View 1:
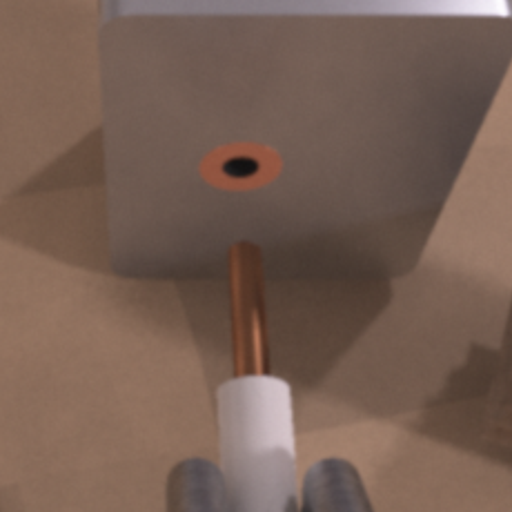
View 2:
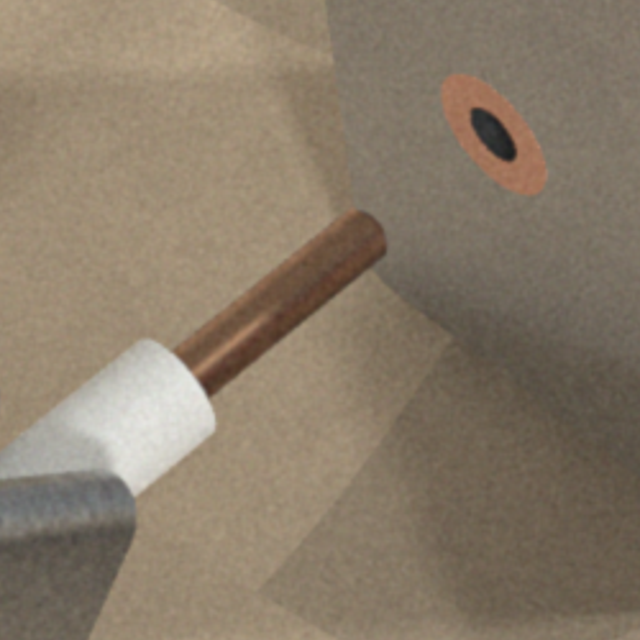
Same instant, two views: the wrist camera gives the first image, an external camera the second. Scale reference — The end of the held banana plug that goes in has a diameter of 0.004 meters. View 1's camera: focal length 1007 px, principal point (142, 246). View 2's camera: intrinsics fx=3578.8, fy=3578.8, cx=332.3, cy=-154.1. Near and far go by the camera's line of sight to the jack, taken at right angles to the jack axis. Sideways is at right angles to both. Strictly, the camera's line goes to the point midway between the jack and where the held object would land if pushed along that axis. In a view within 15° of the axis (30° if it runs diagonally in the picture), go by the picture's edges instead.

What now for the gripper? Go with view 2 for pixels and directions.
It's lined up and straight, so slide it straight in.

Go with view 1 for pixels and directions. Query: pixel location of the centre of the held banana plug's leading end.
(244, 246)

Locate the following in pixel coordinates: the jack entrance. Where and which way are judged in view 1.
(240, 167)

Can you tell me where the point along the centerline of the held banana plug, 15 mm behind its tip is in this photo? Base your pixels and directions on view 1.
(251, 364)

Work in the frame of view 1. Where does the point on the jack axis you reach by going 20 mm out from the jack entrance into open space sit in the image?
(249, 312)

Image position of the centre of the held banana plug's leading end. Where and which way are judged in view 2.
(372, 227)

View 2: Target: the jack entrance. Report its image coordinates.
(493, 134)

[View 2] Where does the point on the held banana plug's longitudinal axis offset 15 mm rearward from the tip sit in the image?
(209, 359)

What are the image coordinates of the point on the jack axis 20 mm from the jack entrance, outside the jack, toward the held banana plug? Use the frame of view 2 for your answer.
(282, 304)

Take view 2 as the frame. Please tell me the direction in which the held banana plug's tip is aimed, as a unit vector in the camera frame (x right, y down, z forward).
[0.72, -0.53, 0.45]

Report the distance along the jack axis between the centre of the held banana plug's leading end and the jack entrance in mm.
11 mm

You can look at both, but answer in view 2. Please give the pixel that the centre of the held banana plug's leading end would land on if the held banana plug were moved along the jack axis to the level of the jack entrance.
(491, 131)

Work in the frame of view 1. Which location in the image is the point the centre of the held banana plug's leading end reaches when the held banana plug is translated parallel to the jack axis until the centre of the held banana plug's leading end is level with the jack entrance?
(239, 166)
